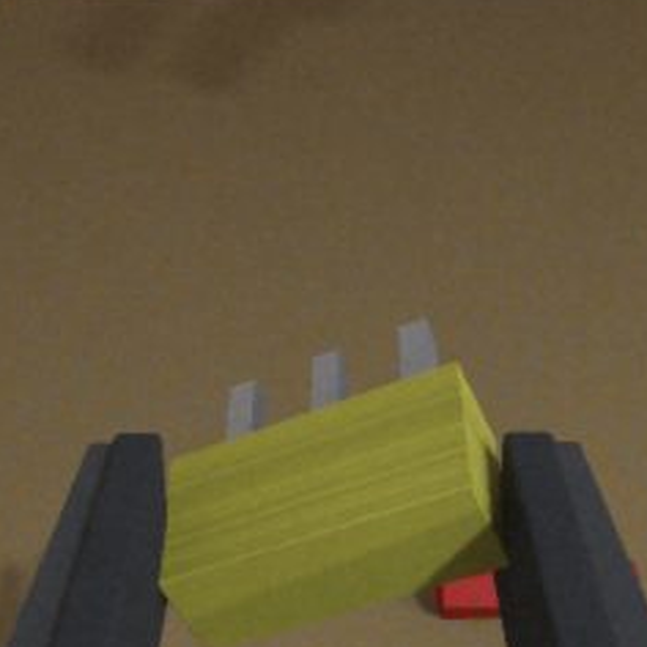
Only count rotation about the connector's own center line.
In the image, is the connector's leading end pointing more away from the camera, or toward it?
away
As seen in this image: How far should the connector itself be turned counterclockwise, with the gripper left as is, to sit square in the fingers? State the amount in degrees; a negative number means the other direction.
-23.8
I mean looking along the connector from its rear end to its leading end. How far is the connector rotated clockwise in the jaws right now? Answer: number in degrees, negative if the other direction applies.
-23.8
